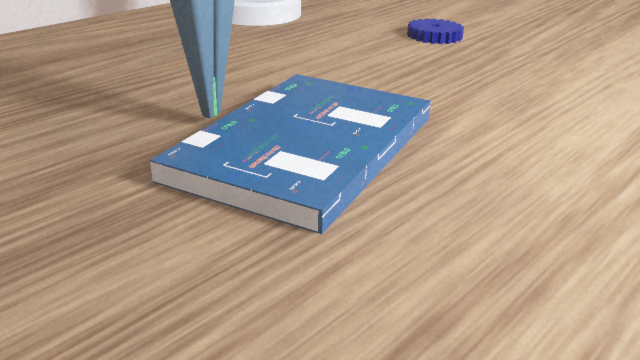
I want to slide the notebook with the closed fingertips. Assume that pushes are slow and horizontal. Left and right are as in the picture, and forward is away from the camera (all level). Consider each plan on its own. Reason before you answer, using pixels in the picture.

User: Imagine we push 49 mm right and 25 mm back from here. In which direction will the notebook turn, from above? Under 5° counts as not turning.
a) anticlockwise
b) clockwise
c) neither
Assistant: Center of mass: (306, 137)
Path: (211, 115) to (290, 134)
The line of the push goes through the center of mass.
That leaves almost no lever to turn it.
Answer: c

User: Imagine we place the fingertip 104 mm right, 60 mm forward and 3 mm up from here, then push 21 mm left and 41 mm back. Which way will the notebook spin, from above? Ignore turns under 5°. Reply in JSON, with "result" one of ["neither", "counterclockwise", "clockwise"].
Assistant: Center of mass: (306, 137)
Path: (375, 81) to (347, 102)
The line of the push goes through the center of mass.
That leaves almost no lever to turn it.
Answer: {"result": "neither"}

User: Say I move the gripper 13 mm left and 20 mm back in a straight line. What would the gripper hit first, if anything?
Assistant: Path of the gripper's tip: (211, 115) to (183, 127)
Height above the table: 6 mm to 6 mm
Nothing is in the way.
Answer: Nothing

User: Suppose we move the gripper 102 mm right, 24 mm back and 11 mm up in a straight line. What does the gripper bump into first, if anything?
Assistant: Path of the gripper's tip: (211, 115) to (383, 118)
Height above the table: 6 mm to 16 mm
After 15 mm, a finger hits the notebook at (236, 109).
Answer: The notebook

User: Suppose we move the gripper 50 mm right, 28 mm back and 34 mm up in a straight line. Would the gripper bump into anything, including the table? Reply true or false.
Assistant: Path of the gripper's tip: (211, 115) to (291, 79)
Height above the table: 6 mm to 40 mm
Nothing is in the way.
Answer: false

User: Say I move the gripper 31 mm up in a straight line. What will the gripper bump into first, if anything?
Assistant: Path of the gripper's tip: (211, 115) to (208, 65)
Height above the table: 6 mm to 37 mm
Nothing is in the way.
Answer: Nothing

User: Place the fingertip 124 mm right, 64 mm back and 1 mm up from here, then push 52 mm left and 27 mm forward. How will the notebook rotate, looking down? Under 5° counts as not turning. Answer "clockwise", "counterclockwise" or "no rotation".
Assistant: Center of mass: (306, 137)
Path: (432, 166) to (330, 142)
The line of the push goes through the center of mass.
That leaves almost no lever to turn it.
Answer: no rotation

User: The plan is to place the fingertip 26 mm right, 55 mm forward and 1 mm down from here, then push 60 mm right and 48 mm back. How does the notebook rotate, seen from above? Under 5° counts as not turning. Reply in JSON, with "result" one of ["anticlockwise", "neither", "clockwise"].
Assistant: Center of mass: (306, 137)
Path: (262, 86) to (352, 115)
Looking along the push, its line passes 47 mm left of the center of mass.
Pushing on the left turns it clockwise.
Answer: {"result": "clockwise"}
